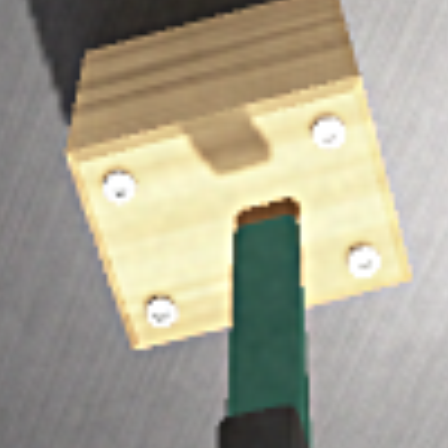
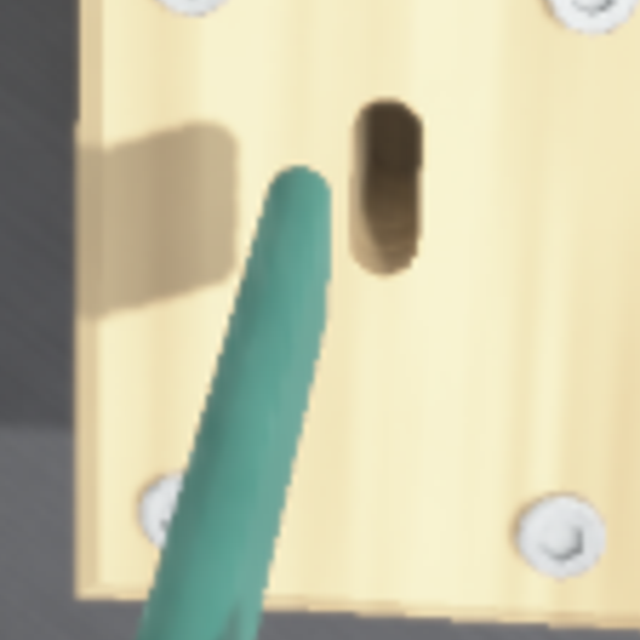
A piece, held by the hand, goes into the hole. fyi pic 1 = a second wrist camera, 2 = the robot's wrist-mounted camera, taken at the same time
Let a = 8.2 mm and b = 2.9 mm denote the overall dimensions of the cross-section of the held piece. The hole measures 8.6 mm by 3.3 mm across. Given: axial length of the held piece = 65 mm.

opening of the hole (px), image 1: [267, 215]
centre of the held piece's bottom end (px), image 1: [266, 231]
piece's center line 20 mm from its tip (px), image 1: [267, 312]
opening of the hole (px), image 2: [384, 189]
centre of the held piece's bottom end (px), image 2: [297, 254]
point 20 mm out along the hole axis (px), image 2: [353, 329]
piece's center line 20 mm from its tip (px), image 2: [252, 429]
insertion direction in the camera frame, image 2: [0.10, -0.37, 0.92]
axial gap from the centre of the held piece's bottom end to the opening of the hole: 11 mm
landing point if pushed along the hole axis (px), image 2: [317, 181]
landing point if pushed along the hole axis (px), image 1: [263, 193]
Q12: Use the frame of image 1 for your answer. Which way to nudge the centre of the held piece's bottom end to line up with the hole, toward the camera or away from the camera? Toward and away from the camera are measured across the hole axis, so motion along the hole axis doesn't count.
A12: away
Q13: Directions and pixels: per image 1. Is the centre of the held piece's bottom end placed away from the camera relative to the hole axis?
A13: no
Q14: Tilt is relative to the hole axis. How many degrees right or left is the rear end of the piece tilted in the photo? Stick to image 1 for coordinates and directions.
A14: 2.0° left.
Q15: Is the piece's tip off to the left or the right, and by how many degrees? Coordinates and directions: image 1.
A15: The right, 2.0°
